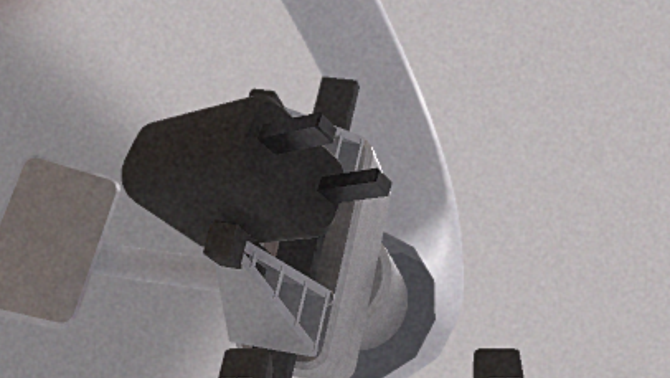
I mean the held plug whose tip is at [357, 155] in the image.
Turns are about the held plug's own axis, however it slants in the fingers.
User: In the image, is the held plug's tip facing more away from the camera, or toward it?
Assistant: Toward
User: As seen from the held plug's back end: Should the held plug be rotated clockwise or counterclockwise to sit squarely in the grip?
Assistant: Clockwise
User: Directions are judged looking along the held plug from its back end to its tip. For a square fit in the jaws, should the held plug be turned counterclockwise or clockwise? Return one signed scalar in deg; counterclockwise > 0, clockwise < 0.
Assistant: -10
